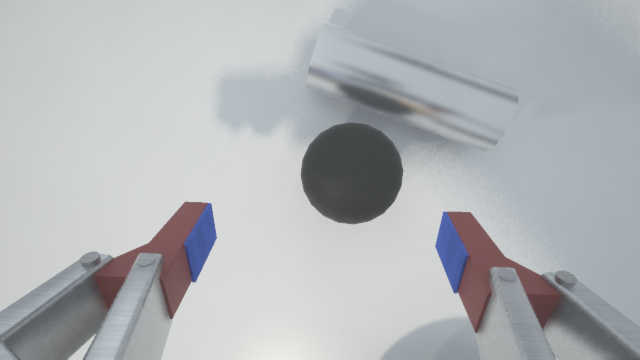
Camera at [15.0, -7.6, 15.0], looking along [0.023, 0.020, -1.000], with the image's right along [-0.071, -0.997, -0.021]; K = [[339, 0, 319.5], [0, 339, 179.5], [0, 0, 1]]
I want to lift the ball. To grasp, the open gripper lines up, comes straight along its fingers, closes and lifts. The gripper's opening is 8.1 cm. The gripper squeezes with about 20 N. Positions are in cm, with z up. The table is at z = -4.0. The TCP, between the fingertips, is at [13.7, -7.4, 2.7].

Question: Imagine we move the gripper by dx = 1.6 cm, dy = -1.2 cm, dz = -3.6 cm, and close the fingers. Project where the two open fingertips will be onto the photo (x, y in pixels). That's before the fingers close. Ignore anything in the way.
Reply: [262, 176] and [435, 182]

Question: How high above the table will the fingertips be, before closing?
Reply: 3.0 cm

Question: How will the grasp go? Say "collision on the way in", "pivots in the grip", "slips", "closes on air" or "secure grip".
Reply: secure grip
